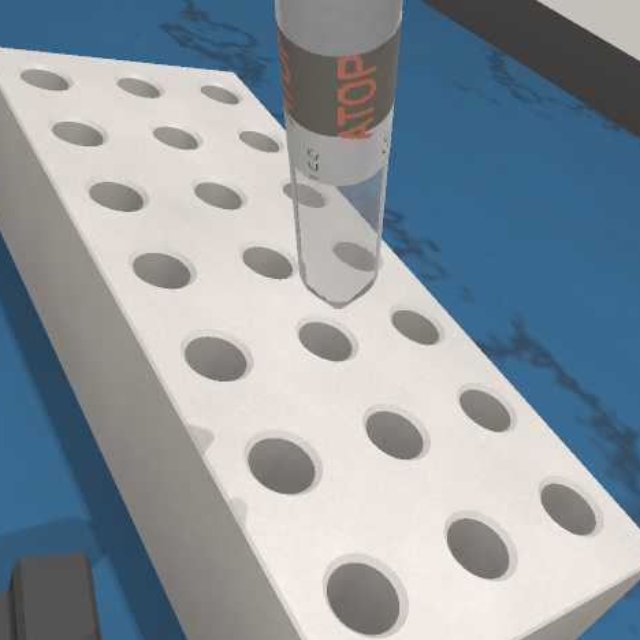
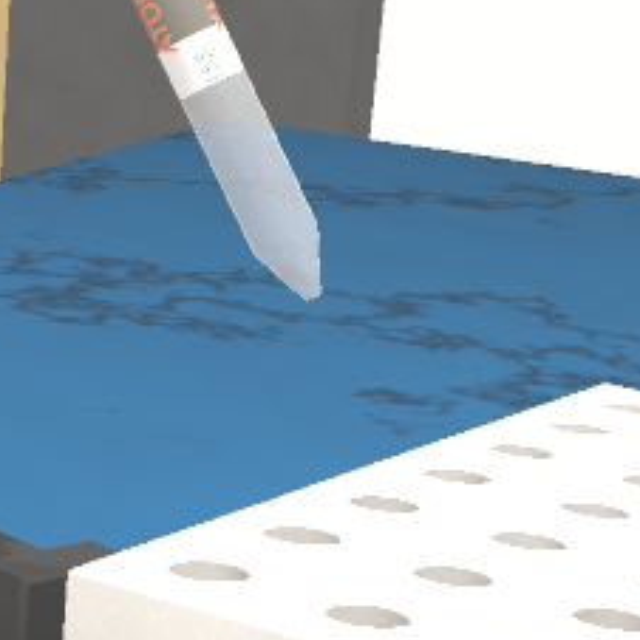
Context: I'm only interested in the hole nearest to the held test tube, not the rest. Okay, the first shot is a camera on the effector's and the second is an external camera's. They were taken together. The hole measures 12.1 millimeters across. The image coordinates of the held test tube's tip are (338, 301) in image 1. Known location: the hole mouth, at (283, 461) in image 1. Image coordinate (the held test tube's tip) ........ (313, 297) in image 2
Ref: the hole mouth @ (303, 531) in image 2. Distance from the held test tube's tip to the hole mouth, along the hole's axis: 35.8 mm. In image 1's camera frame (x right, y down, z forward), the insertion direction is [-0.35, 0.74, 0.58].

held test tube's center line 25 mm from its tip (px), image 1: (338, 197)
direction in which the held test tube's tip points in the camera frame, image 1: [0.00, 0.45, 0.89]
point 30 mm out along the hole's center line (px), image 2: (322, 340)
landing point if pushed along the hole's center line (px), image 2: (290, 524)
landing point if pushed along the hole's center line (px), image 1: (264, 458)
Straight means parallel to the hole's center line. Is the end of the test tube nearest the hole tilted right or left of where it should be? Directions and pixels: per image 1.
right
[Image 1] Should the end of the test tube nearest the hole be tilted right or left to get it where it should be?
left
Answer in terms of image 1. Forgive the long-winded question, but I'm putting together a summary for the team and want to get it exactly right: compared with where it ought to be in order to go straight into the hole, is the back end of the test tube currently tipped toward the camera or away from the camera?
Toward
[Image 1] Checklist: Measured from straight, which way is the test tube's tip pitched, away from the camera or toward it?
The tip is pitched 30.2° away from the camera.
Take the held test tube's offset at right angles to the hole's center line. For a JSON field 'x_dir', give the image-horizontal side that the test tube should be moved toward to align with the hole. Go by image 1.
right
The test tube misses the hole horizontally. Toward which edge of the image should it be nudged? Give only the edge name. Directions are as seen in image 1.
right
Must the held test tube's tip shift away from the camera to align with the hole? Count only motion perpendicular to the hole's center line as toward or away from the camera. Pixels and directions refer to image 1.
yes
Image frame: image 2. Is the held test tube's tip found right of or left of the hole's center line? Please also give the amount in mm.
2 mm left
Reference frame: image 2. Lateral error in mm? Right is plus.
-2 mm
